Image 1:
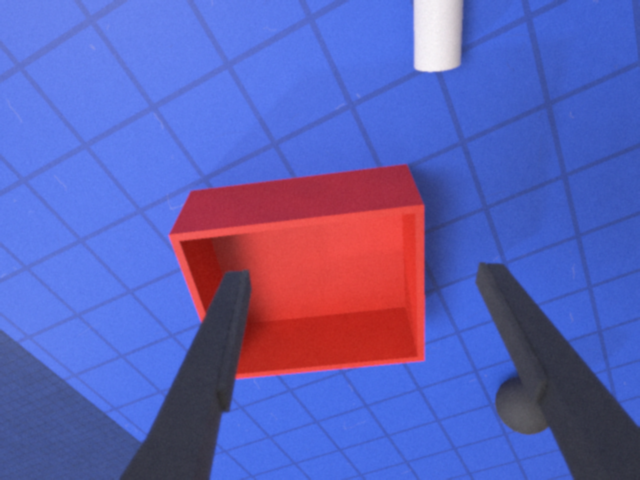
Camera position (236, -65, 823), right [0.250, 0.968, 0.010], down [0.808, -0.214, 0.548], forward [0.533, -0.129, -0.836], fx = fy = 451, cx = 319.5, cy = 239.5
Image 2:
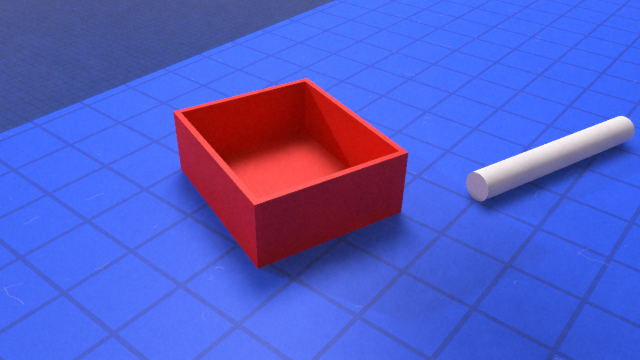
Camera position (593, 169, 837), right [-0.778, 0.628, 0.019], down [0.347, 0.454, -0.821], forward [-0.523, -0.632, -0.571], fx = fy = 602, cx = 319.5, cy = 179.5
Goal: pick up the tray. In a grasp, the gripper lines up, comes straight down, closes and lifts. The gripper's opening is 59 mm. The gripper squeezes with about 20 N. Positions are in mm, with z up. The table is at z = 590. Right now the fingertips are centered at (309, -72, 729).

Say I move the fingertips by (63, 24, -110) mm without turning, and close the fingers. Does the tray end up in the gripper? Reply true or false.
true

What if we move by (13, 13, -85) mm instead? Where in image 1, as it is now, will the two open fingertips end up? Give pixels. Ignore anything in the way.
(313, 172) and (450, 168)

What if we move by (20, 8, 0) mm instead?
(301, 327) and (510, 321)

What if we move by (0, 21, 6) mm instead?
(328, 276) and (569, 269)

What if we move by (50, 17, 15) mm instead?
(357, 432) and (562, 426)
